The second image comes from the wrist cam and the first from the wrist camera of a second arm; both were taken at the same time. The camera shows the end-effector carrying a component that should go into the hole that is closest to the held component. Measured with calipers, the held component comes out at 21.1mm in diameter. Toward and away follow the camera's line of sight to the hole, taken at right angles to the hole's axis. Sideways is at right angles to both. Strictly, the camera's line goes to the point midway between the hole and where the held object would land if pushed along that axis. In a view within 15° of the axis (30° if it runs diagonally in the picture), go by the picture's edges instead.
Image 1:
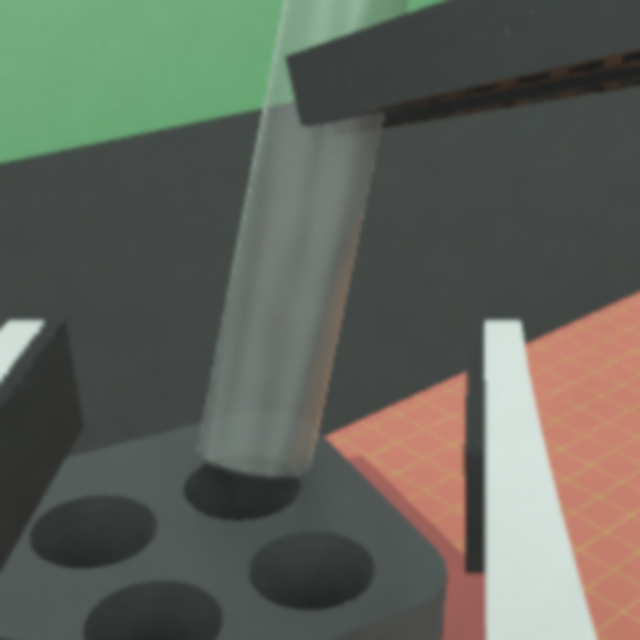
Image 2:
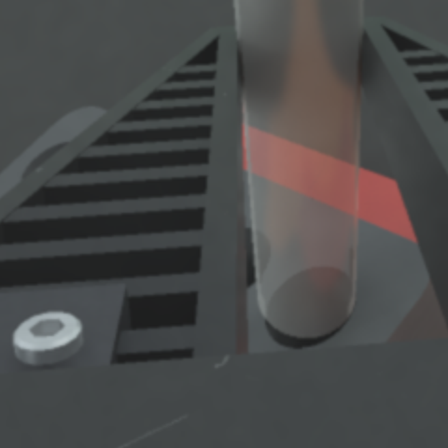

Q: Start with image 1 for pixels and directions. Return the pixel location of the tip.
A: (252, 463)

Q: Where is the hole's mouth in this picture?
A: (242, 486)

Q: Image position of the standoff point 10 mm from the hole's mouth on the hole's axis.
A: (241, 441)

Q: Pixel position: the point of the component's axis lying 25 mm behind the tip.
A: (279, 334)

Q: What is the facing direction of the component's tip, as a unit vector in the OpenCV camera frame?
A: [-0.22, 0.97, 0.14]

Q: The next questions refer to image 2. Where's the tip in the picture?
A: (306, 297)

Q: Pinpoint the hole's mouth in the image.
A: (310, 306)

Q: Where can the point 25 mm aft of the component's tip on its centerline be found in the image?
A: (304, 223)

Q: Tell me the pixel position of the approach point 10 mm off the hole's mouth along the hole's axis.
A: (292, 277)

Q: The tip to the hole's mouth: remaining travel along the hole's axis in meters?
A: 0.0049 m

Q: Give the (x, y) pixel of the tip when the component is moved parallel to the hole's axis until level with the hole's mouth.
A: (315, 310)

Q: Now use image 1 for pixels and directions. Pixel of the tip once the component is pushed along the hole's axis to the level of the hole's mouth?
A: (253, 484)

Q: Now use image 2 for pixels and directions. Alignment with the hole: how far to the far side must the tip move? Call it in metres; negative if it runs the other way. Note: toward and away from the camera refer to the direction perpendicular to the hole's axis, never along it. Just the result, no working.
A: 0.0020

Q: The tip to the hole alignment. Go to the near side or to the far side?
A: far side

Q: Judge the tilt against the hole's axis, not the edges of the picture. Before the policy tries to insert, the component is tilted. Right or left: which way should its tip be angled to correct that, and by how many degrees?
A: Right, 17 degrees

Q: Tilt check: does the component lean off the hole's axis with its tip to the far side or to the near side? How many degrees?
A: 13° to the far side
